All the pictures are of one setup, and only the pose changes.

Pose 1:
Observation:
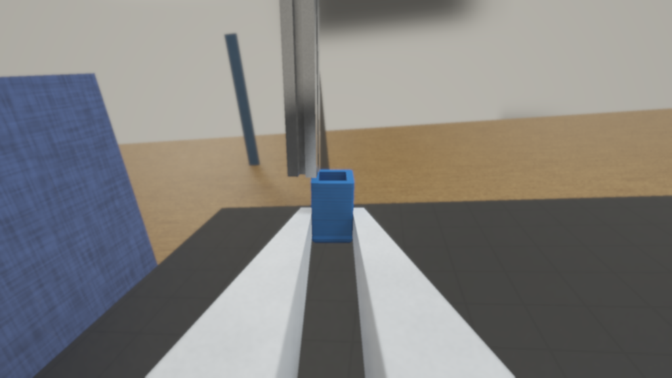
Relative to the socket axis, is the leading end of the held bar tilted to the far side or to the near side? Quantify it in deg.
0°
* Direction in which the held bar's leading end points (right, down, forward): [-0.01, 0.93, 0.37]
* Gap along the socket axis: 3 mm

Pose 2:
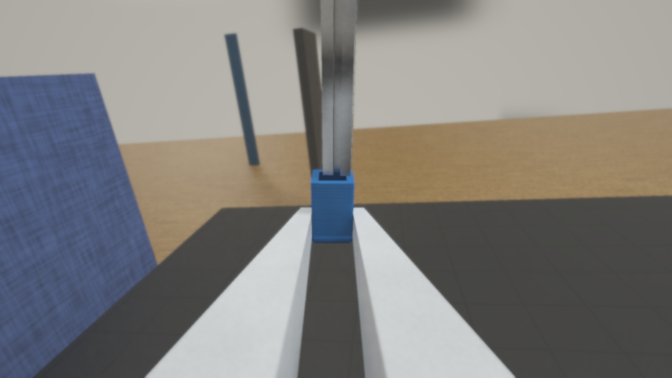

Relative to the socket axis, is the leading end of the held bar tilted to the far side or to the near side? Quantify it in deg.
6° to the far side
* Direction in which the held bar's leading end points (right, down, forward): [-0.01, 0.89, 0.46]
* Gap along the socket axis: 2 mm

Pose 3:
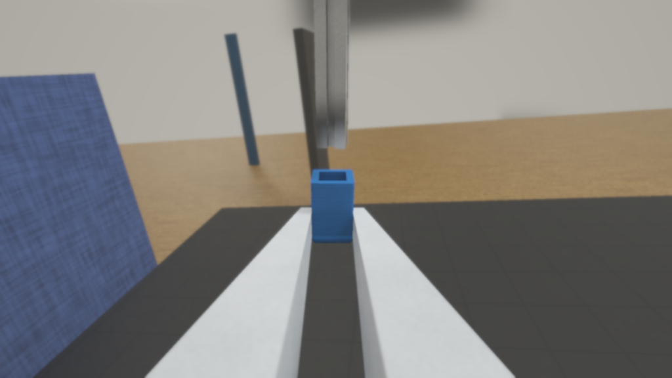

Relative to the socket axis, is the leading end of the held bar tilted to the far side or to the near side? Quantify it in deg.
2° to the near side
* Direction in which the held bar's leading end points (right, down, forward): [0.00, 0.94, 0.34]
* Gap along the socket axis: 12 mm

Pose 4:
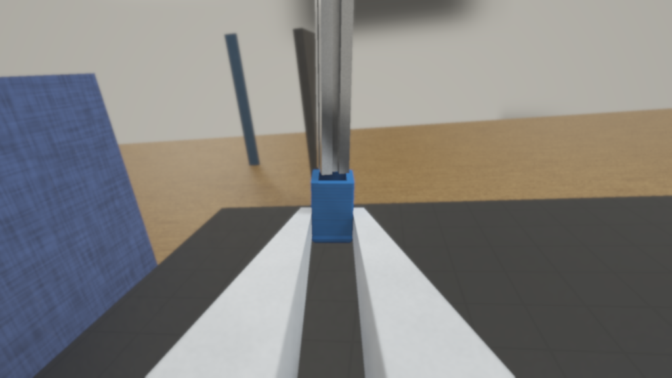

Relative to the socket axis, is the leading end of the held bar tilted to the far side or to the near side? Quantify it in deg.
0°
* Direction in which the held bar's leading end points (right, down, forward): [-0.01, 0.93, 0.37]
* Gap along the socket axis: 3 mm

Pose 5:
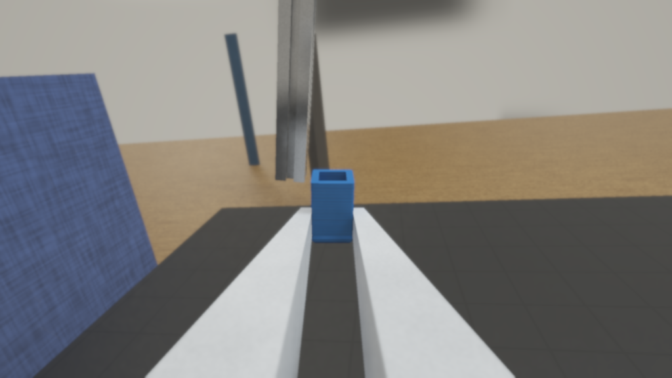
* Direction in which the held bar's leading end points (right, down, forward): [-0.08, 0.93, 0.36]
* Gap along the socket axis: 1 mm

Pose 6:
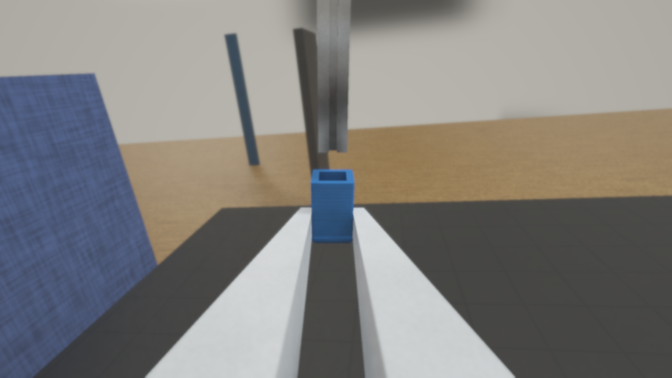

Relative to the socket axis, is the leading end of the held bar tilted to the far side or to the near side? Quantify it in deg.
0°
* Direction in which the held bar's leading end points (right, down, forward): [-0.01, 0.93, 0.37]
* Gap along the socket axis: 10 mm

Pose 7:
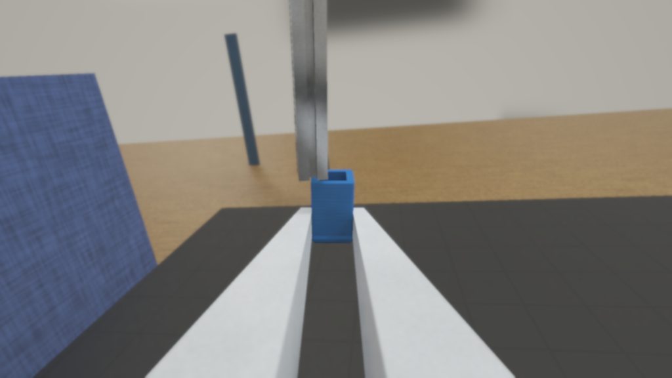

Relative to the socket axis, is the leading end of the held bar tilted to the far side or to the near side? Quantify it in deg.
3° to the far side
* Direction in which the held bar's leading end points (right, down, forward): [0.00, 0.91, 0.41]
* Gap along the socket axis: 2 mm
